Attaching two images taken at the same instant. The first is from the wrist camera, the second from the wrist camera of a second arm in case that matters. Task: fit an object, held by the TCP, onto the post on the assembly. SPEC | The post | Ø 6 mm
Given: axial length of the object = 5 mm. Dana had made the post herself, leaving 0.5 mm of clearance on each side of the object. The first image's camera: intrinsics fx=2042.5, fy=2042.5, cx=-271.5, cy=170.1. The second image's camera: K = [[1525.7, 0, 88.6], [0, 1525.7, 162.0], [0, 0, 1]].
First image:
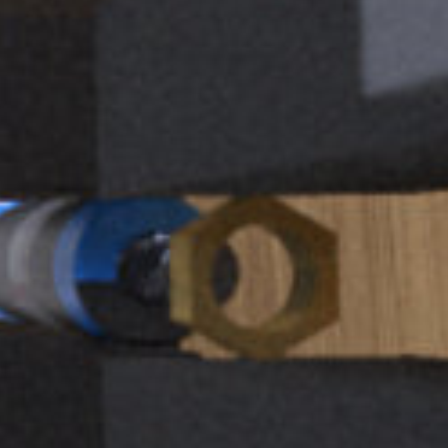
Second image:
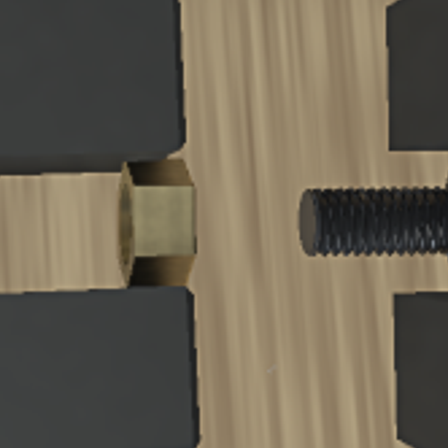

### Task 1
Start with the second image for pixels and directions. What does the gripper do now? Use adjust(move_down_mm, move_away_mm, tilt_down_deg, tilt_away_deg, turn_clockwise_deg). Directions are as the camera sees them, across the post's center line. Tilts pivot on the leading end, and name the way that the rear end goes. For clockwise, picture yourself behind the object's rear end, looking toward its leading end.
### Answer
adjust(0.0, 0.3, 0, 0, 0)
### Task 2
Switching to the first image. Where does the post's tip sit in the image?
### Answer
(201, 272)
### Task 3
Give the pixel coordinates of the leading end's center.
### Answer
(240, 275)
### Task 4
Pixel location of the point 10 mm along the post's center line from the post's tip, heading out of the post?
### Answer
(243, 275)
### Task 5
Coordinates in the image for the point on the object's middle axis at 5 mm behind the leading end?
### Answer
(264, 277)
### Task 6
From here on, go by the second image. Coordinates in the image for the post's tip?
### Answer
(306, 222)
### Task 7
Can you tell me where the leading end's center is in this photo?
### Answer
(185, 223)
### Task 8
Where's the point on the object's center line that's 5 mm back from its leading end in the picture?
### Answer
(126, 223)
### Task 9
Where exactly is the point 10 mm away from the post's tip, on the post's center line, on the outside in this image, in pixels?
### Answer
(190, 223)
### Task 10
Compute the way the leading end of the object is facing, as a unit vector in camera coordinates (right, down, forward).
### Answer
[0.99, 0.00, 0.12]
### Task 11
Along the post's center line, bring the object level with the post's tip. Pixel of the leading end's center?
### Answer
(307, 222)
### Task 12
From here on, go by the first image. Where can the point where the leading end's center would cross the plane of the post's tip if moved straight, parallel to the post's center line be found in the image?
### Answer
(197, 272)
